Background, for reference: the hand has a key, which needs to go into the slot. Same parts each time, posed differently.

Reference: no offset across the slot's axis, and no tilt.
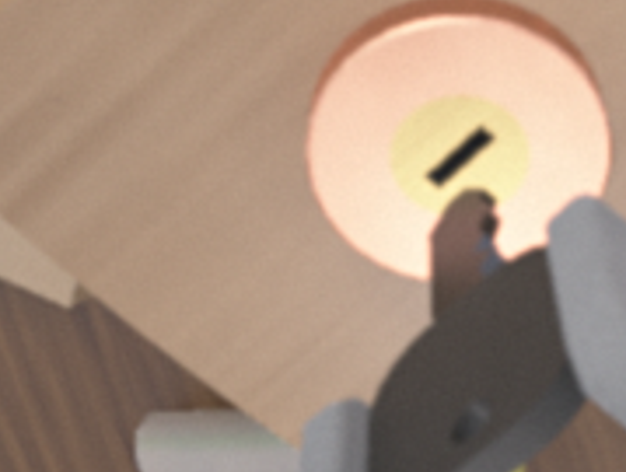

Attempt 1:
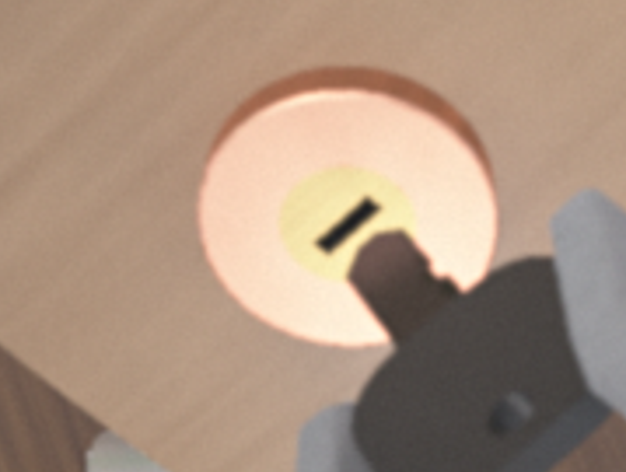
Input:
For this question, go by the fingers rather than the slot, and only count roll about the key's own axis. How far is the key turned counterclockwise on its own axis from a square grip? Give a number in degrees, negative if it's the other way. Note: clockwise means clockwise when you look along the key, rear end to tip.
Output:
-10
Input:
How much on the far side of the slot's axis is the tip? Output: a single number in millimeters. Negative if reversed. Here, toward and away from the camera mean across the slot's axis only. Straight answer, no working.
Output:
-4.0
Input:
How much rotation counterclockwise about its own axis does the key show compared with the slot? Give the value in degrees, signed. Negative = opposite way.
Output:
-9
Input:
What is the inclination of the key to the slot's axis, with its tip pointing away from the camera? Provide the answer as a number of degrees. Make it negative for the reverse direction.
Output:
8
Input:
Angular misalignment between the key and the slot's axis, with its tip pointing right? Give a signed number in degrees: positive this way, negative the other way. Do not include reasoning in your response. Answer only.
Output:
-17
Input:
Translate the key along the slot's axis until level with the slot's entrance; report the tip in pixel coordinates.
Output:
(374, 193)

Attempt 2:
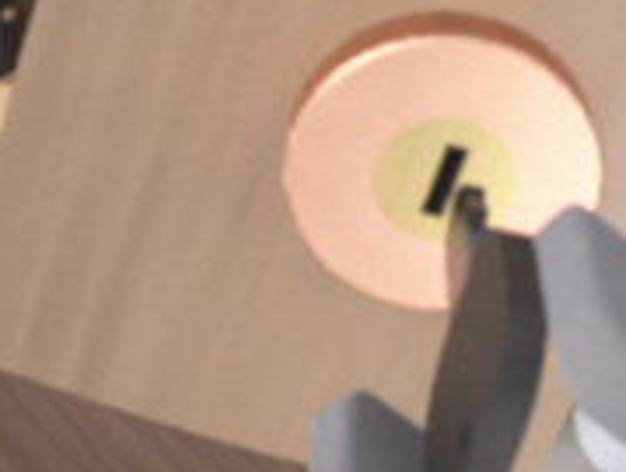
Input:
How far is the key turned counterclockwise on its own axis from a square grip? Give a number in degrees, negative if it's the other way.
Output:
28
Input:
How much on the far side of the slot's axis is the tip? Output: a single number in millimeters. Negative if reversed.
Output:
0.7
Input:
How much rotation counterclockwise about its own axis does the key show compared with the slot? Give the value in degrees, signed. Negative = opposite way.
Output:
4
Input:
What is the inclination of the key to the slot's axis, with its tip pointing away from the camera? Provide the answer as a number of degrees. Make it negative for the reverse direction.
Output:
1
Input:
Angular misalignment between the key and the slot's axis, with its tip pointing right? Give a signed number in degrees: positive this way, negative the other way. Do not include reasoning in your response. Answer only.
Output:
1
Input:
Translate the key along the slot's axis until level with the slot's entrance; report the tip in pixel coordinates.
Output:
(462, 186)

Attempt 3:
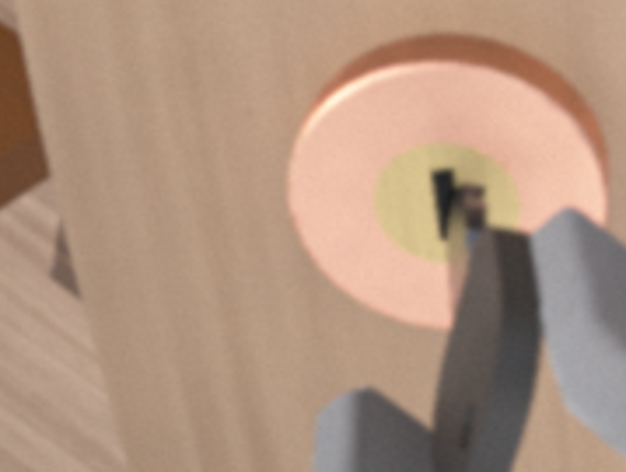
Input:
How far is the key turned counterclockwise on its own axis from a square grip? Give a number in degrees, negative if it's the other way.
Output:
31
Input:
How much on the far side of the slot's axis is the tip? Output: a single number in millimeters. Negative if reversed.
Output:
-1.5
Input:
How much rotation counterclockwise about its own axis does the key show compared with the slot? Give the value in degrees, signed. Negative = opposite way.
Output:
-19
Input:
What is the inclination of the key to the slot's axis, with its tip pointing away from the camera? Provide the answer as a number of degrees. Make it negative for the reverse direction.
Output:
4
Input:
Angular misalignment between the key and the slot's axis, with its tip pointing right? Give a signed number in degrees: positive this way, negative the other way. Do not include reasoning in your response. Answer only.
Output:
-7
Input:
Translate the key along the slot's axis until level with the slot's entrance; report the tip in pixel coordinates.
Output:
(465, 195)
